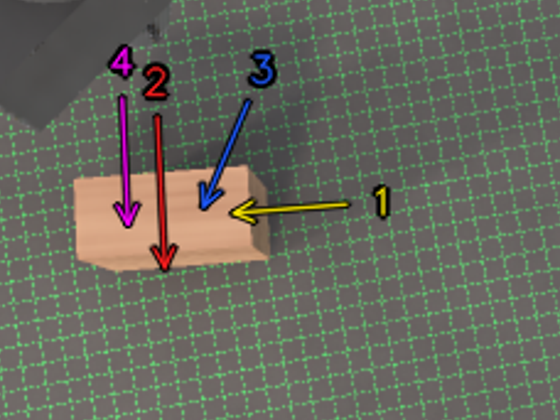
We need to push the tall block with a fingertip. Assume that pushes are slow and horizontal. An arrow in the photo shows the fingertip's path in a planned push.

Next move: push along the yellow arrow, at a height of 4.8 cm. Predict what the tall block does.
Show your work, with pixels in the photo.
The push goes from (347, 204) to (233, 213).
In the photo, it goes mostly left.
The center of mass is at (177, 221). Projected to the push's height, it's at (170, 217).
The push's line passes through the center of mass.
Pushing left, through the center of mass, slides it with almost no turn.
Answer: It slides along with almost no turn.
